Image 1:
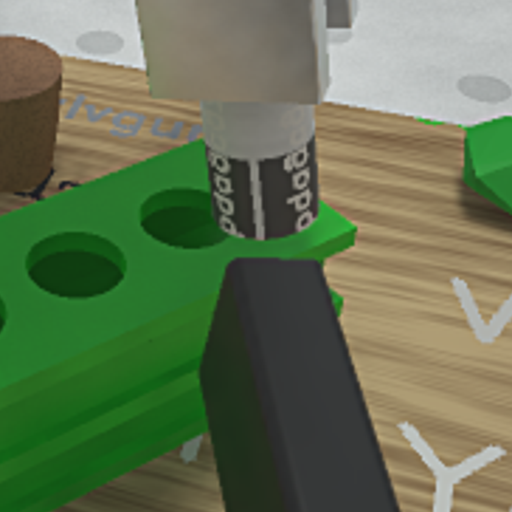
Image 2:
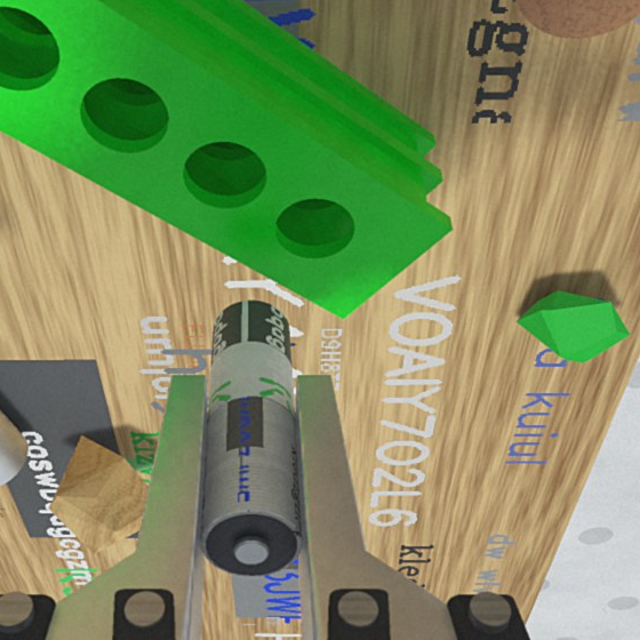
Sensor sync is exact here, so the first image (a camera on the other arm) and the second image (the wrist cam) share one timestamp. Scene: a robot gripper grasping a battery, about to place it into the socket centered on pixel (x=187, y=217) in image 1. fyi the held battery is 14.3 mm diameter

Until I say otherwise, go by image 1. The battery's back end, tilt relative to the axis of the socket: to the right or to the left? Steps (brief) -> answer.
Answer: Tip at [265, 211]
10 mm back along its center line: [260, 148]
If it were straight, that would be at [273, 151]
The difference has a component of 13.8 px to the left
At about 7.77 px/mm, that's 13.8 / 7.77 = 1.8 mm
Its back end leans asin(1.8 / 10) = 10° that way, so its tip points to the right
So: Left
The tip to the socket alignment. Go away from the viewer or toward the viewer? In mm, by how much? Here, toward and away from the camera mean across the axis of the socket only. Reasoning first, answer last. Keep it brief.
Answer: Image 1: tip at [265, 211], socket at [187, 217]
Image 2: tip at [251, 330], socket at [314, 229]
Let g be the gap along the axis, d the offset away from image 1's camera, and s the offset to the right in image 1
s ≈ 11.0 mm
In image 1 it looks 1.8 mm out along the axis: 0.79 g + 0.62 d - 0.02 s = 1.8
In image 2 it looks -12.4 mm across the axis (right is positive): 0.99 d + 0.11 s = -12.4
Solving: g = 13.3 mm, d = -13.7 mm
So: Away, 13.7 mm
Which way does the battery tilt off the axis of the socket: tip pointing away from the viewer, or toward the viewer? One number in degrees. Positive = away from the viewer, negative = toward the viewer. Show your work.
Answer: If it were straight, the battery would be seen about 52° from end-on
It's seen about 56° from end-on
Its back end leans 56 - 52 = 4° away from the viewer, so its tip points toward the viewer
So: -4
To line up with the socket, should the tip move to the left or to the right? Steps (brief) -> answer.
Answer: Tip at [265, 211], socket at [187, 217]
Gap along the axis ≈ 13.4 mm
Pushed straight in, it lands at [256, 285]
Its miss has a component of 75.9 px to the right
Scale that way ≈ 6.9 px/mm
Offset = 75.9 / 6.9 = 11.0 mm
So: Left
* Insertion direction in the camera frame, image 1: [0.03, 0.82, 0.57]
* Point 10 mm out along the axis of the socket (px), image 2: [316, 266]
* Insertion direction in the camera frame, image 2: [0.03, -0.72, 0.70]
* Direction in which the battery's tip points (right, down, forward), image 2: [0.00, -0.57, 0.82]
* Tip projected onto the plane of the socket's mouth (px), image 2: [253, 279]
